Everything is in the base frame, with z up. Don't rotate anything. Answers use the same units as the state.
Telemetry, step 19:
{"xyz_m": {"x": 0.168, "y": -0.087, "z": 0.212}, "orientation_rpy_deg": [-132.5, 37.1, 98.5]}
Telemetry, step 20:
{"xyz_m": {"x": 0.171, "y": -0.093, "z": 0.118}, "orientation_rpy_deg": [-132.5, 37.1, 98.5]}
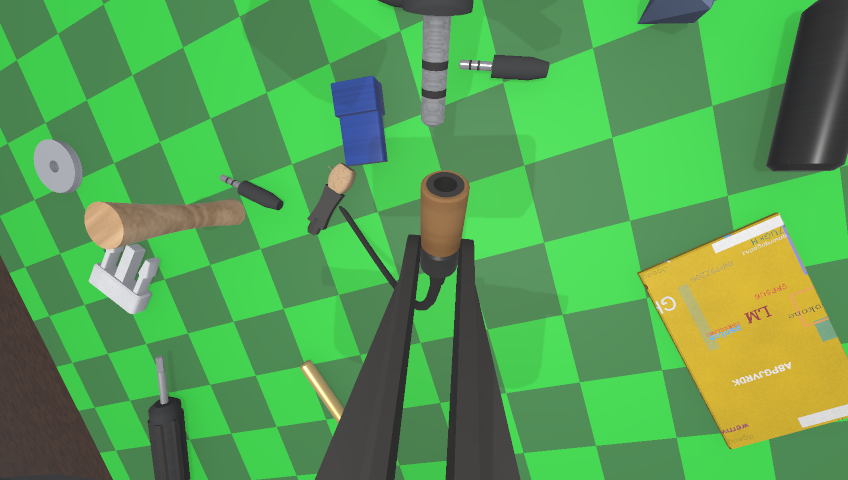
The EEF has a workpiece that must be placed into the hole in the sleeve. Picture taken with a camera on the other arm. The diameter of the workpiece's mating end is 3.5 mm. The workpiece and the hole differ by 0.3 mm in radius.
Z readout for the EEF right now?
0.118 m
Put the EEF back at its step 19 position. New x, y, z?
{"x": 0.168, "y": -0.087, "z": 0.212}
